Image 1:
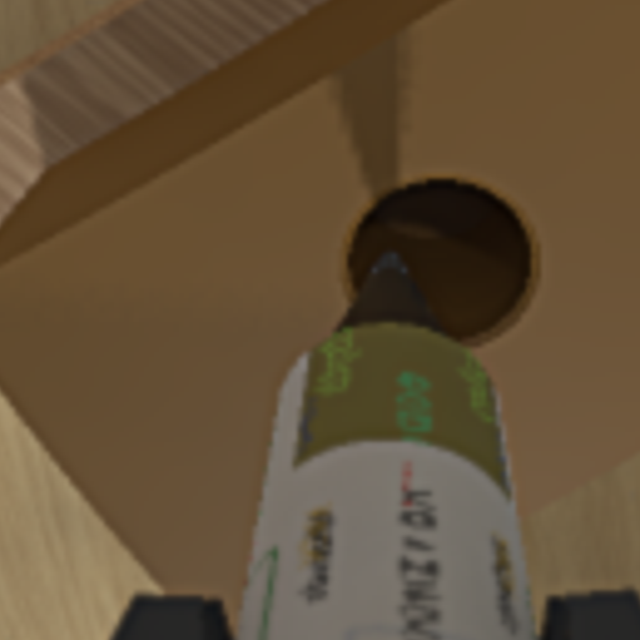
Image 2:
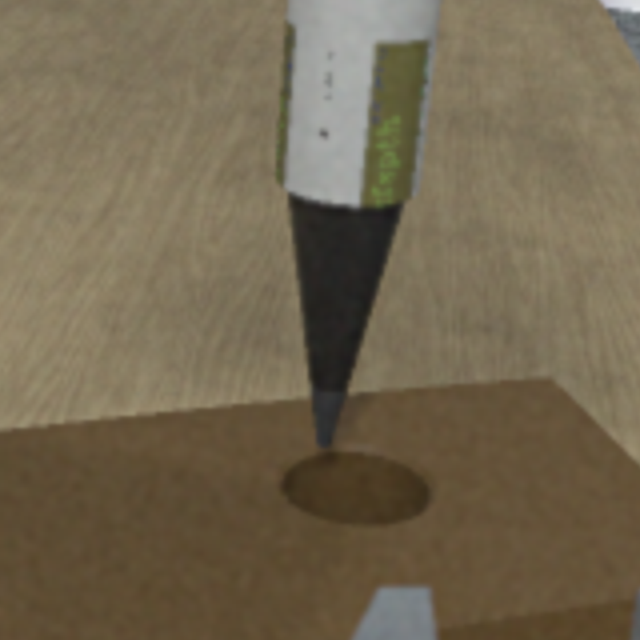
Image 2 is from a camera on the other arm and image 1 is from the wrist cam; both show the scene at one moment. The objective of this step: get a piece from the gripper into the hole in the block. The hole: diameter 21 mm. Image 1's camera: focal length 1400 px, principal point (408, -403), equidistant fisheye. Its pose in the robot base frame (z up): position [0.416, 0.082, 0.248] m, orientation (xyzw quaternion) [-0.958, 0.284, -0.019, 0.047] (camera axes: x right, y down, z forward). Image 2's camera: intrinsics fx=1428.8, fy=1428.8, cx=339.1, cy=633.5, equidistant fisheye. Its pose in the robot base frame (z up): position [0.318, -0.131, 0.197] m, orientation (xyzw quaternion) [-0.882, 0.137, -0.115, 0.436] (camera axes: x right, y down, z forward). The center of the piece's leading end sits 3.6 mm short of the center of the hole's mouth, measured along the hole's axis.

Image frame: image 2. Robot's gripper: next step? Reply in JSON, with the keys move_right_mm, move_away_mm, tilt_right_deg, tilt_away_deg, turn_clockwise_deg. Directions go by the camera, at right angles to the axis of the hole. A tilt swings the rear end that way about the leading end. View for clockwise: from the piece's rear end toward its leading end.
{"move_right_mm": 5.2, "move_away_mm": -3.2, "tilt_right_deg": 0, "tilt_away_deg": 0, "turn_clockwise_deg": 0}
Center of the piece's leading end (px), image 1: (390, 259)
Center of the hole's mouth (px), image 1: (440, 266)
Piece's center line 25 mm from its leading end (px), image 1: (389, 351)
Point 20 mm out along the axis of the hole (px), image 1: (446, 336)
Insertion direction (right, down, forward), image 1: [-0.01, 0.10, 0.99]
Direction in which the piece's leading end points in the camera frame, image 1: [-0.01, 0.10, 0.99]
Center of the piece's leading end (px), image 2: (323, 445)
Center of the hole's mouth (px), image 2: (357, 482)
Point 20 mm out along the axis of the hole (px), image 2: (370, 354)
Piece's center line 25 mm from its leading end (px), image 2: (338, 282)
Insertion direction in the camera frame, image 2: [-0.08, 0.80, 0.59]
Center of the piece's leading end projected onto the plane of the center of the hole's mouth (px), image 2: (321, 467)
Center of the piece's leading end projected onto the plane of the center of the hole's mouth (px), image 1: (390, 248)
